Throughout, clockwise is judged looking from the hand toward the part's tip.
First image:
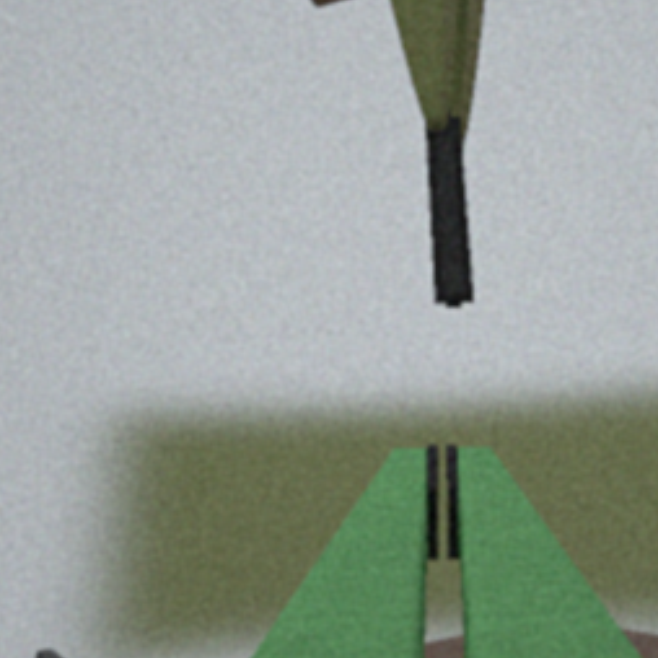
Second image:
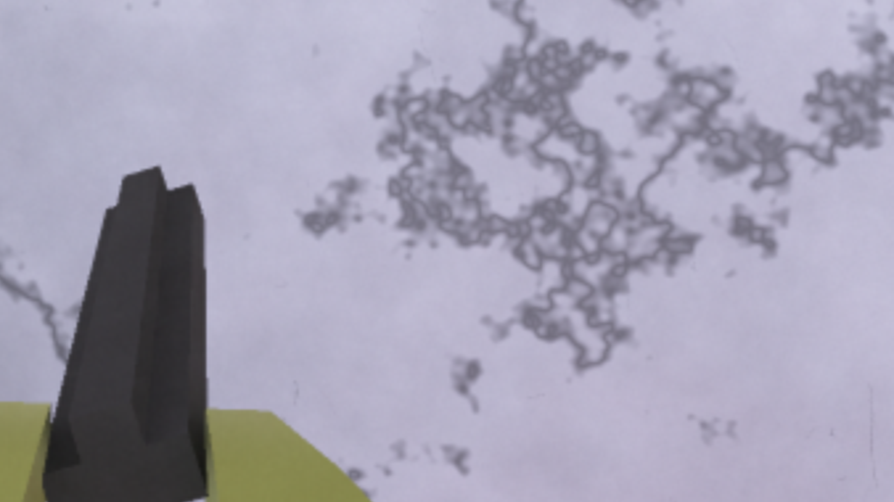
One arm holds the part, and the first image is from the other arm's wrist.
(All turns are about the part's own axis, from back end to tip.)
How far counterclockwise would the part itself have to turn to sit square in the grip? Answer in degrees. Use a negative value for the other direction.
-19

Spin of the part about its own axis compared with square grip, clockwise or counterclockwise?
counterclockwise

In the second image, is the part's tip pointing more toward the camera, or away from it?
away
